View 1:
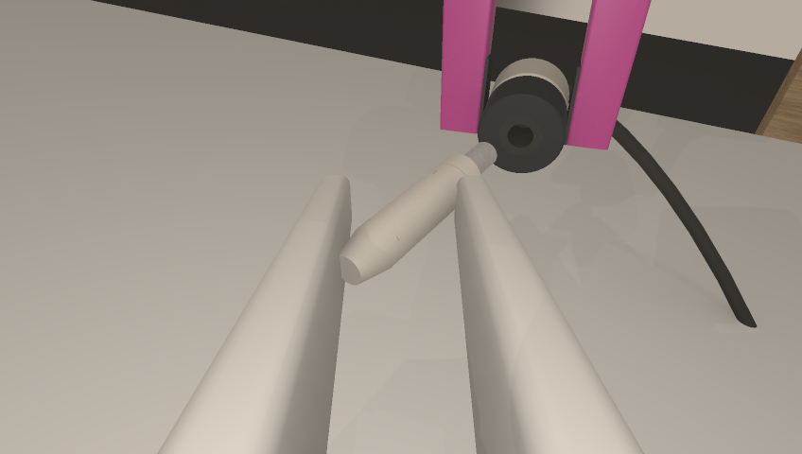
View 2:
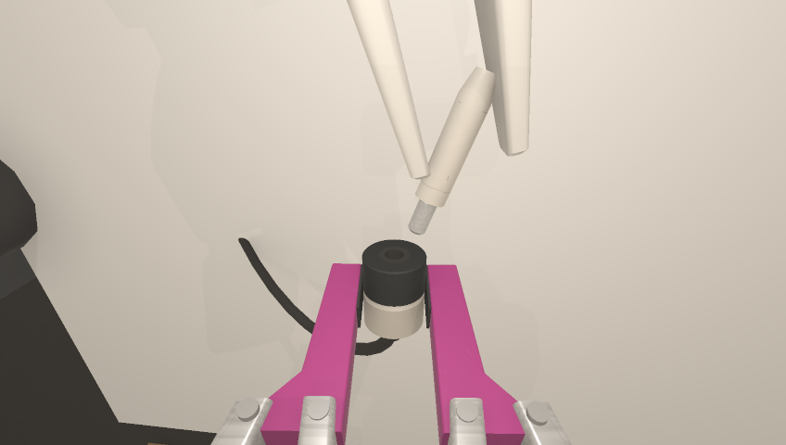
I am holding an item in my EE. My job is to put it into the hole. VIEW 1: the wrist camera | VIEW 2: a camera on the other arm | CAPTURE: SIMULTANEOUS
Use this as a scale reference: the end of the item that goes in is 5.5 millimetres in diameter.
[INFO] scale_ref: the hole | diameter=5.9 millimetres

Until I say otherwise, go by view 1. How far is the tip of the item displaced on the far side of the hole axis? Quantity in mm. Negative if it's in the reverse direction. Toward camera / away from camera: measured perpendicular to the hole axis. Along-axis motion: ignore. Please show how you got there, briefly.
View 1: leading end at (487, 151), hole at (520, 136)
View 2: leading end at (415, 231), hole at (394, 254)
Let g be the gap along the axis, d the offset away from view 1's camera, and s the offset to the right in view 1
s ≈ -6.1 mm
In view 1 it looks 4.7 mm out along the axis: 0.44 g + 0.9 d + 0.05 s = 4.7
In view 2 it looks 7.0 mm out along the axis: 0.85 g + 0.52 d + 0.07 s = 7.0
Solving: g = 7.6 mm, d = 1.8 mm
So: 1.8

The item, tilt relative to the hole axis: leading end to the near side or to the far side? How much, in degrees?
5° to the near side

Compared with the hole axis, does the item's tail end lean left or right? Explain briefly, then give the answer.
Leading end at (487, 151)
30 mm back along its center line: (409, 218)
If it were straight, that would be at (462, 228)
The difference has a component of 55.1 px left
At about 5.48 px/mm, that's 55.1 / 5.48 = 10.1 mm
Its tail end leans asin(10.1 / 30) = 20° that way, so its leading end points right
So: Left

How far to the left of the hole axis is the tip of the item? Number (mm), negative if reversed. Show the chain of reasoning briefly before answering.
Leading end at (487, 151), hole at (520, 136)
Gap along the axis ≈ 7.6 mm
Pushed straight in, it lands at (492, 136)
Its miss has a component of 26.5 px left
Scale that way ≈ 4.38 px/mm
Offset = 26.5 / 4.38 = 6.1 mm
So: 6.1
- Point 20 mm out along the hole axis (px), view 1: (509, 179)
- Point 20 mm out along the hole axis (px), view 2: (395, 193)
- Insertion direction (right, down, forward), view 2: [-0.01, 0.89, 0.45]
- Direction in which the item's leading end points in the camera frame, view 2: [-0.35, 0.85, 0.39]
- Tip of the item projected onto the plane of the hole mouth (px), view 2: (414, 253)
